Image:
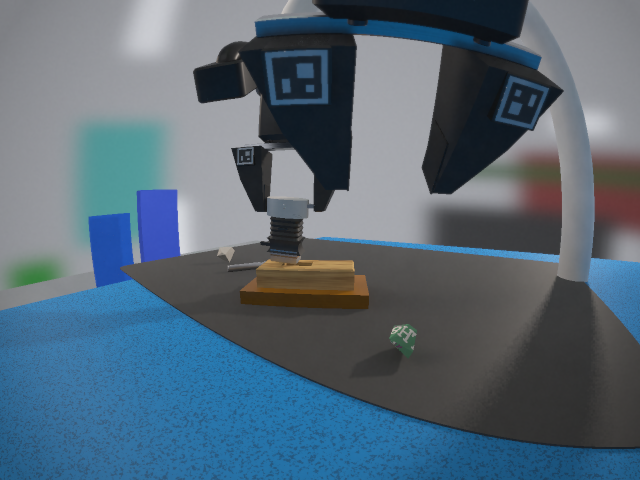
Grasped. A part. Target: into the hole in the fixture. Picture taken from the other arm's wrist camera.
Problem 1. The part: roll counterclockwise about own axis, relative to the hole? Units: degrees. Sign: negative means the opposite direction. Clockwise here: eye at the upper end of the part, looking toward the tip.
-6
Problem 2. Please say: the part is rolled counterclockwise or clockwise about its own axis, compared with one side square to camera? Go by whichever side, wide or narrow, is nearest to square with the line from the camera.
clockwise
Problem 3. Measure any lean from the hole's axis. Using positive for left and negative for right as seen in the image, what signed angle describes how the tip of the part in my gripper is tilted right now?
3°
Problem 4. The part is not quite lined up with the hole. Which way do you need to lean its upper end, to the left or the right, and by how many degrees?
To the left, 3°
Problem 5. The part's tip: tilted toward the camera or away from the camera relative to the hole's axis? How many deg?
away, 8 degrees
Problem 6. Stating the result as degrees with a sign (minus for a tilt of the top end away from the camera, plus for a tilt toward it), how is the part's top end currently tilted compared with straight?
+8°
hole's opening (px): (297, 263)
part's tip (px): (286, 260)
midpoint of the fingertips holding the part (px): (290, 211)
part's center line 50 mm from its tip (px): (287, 207)
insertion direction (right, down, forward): [0.00, 0.99, 0.15]
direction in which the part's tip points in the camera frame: [-0.06, 0.96, 0.28]
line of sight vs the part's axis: 70 degrees
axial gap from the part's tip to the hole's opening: 3.1 mm
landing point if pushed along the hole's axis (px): (286, 263)
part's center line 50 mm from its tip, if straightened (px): (284, 207)
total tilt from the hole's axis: 8 degrees
